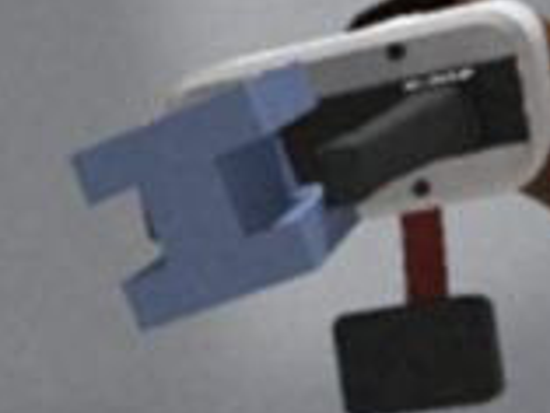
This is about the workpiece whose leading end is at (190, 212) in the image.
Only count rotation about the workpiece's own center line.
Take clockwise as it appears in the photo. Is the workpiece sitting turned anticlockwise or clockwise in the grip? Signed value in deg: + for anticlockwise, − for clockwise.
+10

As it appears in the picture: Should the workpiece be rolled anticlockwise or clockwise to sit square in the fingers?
clockwise

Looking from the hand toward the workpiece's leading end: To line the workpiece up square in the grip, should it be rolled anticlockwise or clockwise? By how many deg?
10° anticlockwise
